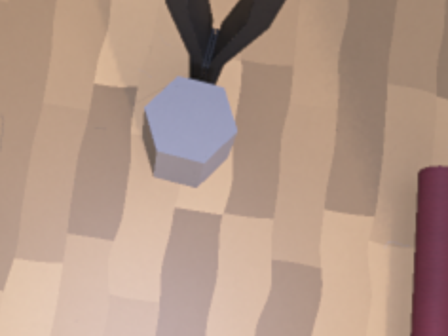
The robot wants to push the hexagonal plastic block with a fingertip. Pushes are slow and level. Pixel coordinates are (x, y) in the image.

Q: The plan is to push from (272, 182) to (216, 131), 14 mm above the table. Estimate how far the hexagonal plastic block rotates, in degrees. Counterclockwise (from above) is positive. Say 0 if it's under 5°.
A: 26
